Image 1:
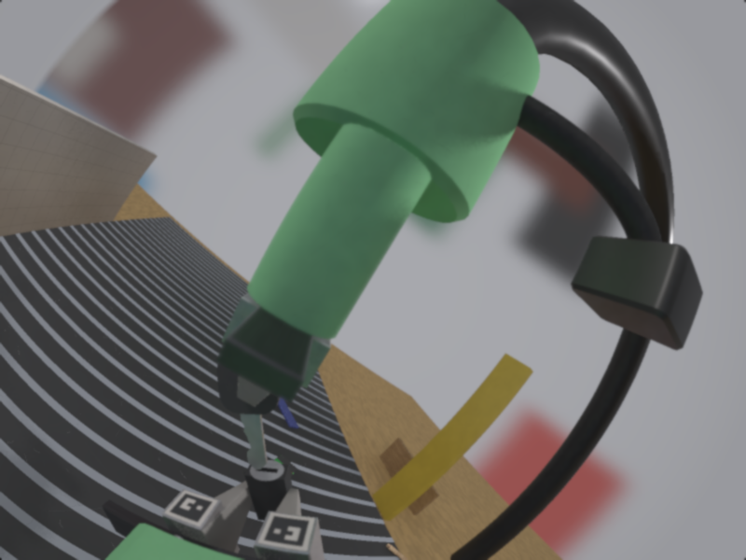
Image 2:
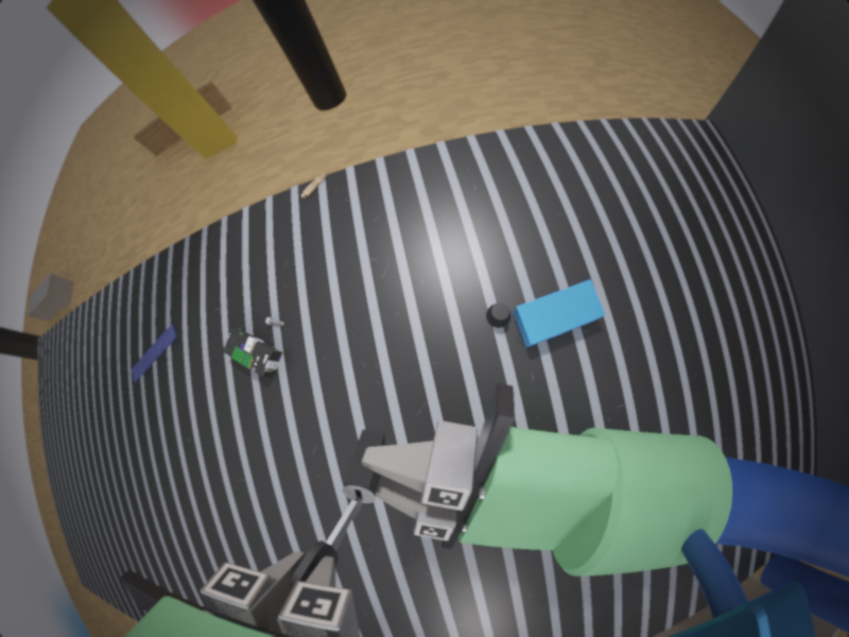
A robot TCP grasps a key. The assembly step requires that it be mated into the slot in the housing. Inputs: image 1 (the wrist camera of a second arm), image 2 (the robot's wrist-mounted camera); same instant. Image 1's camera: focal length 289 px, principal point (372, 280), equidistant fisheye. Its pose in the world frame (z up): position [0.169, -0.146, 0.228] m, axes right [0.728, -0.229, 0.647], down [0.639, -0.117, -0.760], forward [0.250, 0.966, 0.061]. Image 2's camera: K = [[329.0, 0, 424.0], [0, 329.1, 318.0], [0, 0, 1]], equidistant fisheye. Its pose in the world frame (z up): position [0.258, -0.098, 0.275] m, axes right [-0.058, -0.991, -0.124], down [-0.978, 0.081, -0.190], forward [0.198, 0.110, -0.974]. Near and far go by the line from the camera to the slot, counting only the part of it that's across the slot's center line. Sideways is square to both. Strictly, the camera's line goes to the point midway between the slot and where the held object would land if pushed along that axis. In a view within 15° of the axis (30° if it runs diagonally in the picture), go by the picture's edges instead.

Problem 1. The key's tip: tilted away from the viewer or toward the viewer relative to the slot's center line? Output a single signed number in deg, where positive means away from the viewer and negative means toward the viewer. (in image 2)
-6

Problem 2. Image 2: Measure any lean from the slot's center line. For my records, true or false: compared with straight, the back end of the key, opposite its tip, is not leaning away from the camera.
False

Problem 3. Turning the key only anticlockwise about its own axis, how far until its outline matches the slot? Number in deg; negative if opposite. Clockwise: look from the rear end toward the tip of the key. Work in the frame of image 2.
-2

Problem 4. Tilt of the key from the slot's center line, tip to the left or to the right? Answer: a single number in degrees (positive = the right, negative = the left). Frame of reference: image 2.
13

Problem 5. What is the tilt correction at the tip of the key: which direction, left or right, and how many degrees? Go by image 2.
Left, 13°

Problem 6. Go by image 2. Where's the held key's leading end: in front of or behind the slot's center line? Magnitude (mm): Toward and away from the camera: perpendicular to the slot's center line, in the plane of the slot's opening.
Behind, 3.7 mm

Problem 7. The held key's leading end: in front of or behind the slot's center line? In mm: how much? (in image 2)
Behind, 3.7 mm

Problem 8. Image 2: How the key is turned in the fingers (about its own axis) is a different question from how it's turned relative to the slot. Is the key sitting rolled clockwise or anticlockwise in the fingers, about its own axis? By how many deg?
Anticlockwise, 1°
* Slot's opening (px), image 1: (266, 470)
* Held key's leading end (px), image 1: (258, 468)
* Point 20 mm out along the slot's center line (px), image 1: (259, 432)
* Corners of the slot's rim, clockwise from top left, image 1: (257, 466), (278, 469), (277, 473), (255, 470)
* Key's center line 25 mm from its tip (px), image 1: (250, 414)
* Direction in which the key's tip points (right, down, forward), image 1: [0.06, 0.98, -0.18]
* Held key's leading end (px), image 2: (359, 499)
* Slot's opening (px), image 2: (358, 494)
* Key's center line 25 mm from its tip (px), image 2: (331, 546)
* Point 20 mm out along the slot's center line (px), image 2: (346, 535)
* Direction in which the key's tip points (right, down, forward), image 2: [0.36, -0.50, 0.79]
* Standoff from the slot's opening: 0.4 mm
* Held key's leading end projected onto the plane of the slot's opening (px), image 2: (359, 498)
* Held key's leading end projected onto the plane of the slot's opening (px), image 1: (258, 469)

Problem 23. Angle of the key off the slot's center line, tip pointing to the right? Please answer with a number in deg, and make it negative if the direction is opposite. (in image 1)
-3

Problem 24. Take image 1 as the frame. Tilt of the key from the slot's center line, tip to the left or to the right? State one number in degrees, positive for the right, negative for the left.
-3
